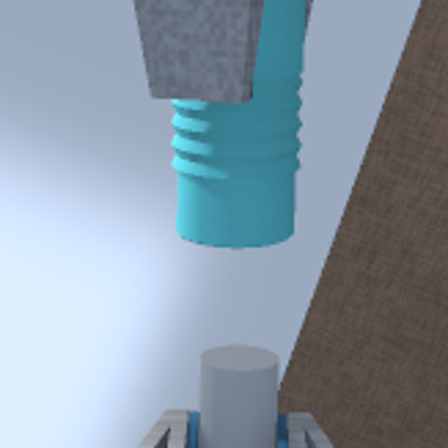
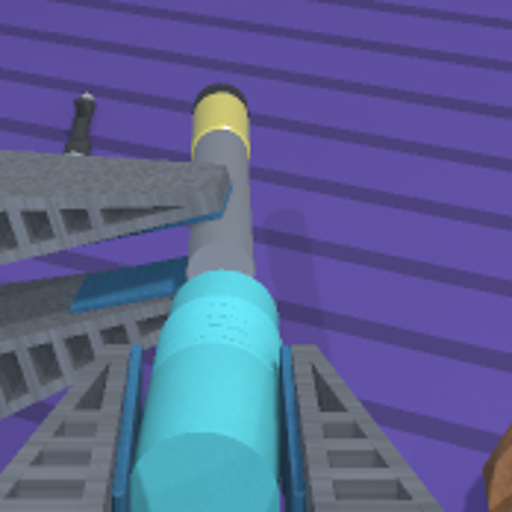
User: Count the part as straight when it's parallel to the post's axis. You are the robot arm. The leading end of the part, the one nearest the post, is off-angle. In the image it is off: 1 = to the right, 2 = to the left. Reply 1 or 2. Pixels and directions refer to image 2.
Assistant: 1
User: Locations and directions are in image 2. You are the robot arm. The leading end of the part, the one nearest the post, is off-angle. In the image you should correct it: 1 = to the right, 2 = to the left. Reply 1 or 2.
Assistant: 2
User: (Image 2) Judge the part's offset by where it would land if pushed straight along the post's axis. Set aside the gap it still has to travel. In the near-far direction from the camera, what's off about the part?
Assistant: It's too near the camera.
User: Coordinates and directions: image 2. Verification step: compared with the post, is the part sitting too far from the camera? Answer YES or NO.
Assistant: NO
